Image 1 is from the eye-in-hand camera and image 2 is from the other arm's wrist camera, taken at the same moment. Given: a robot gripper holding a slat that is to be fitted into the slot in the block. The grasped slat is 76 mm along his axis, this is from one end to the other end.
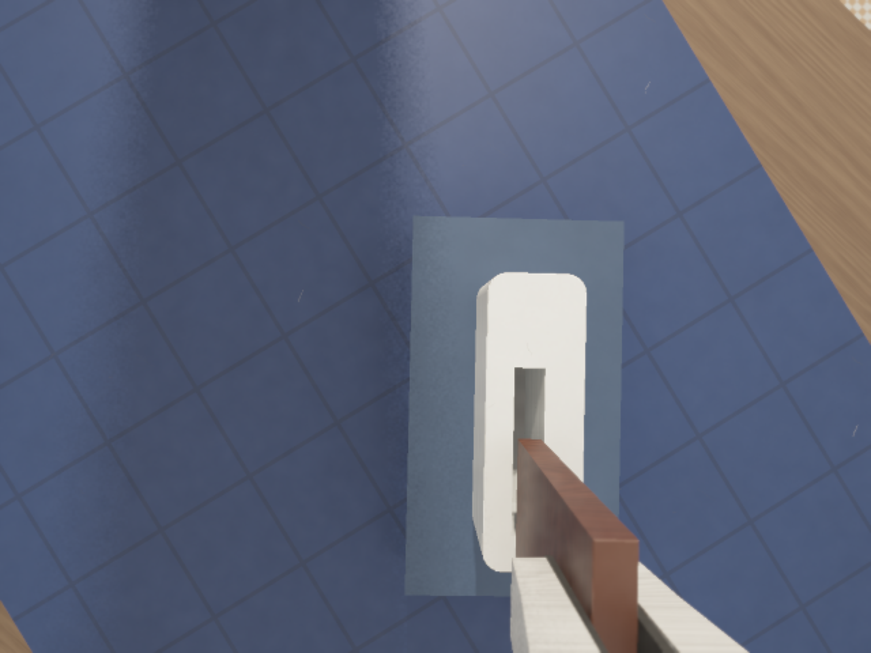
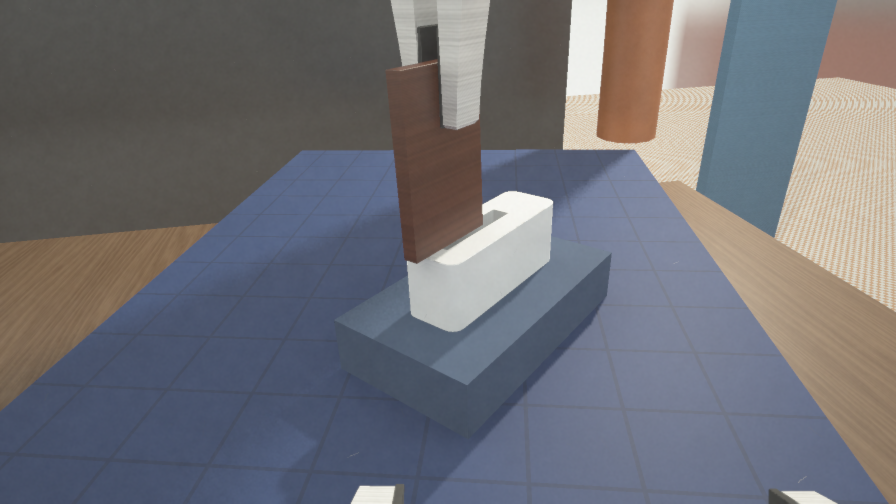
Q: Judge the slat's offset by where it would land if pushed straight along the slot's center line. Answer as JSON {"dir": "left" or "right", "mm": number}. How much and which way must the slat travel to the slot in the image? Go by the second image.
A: {"dir": "right", "mm": 11.9}
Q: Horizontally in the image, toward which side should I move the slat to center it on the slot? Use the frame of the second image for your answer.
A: The right.
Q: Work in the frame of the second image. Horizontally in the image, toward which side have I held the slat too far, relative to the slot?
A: The left.
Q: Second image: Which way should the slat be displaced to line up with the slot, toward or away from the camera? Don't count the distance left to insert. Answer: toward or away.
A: away
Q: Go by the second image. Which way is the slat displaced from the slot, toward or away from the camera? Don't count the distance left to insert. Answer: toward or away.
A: toward
